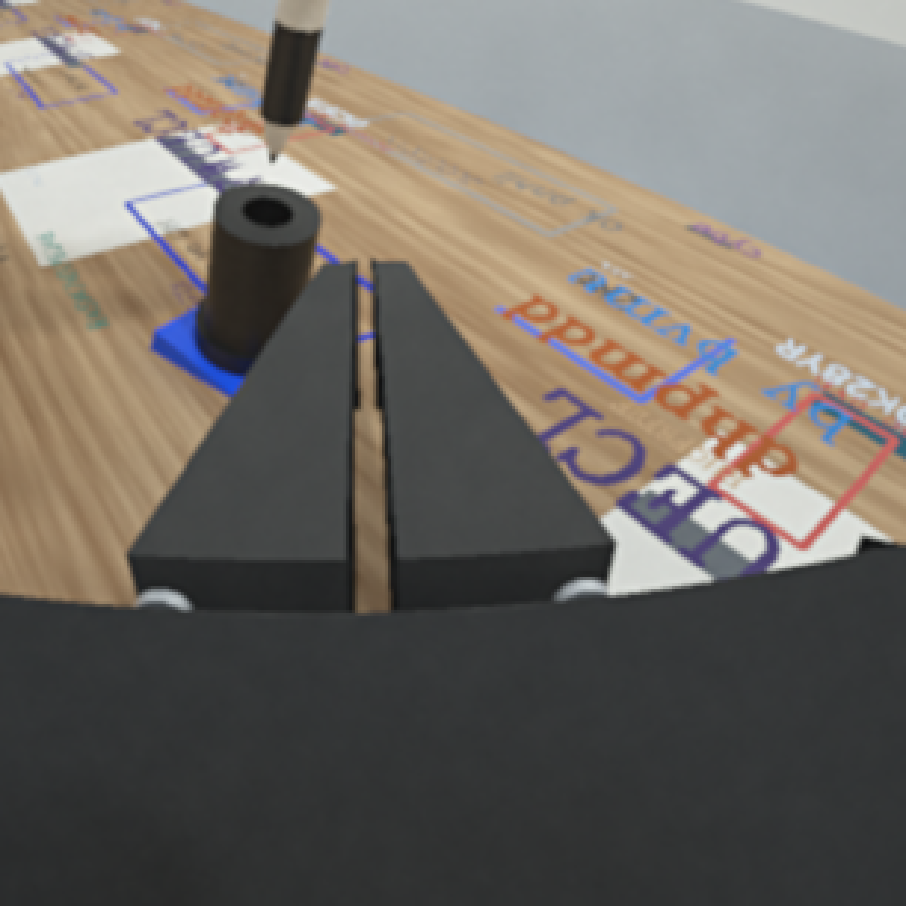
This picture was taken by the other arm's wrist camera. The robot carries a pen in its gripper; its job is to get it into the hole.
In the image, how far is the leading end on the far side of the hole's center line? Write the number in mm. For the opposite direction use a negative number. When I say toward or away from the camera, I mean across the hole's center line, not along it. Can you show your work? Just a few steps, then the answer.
Leading end at (272, 163), hole at (267, 211)
Gap along the axis ≈ 11.2 mm
Pushed straight in, it lands at (265, 207)
Its miss has a component of 3.9 px away from the camera
Scale that way ≈ 2.6 px/mm
Offset = 3.9 / 2.6 = 1.5 mm
Answer: 1.5
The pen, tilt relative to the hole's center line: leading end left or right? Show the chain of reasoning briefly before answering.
Leading end at (272, 163)
30 mm back along its center line: (297, 30)
If it were straight, that would be at (292, 28)
The difference has a component of 5.2 px right
At about 5.28 px/mm, that's 5.2 / 5.28 = 1.0 mm
Its tail end leans asin(1.0 / 30) = 2° that way, so its leading end points left
Answer: left
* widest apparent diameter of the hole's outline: 53 px
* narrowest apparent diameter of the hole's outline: 29 px
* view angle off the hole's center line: 56 degrees
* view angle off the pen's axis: 58 degrees
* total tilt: 2 degrees
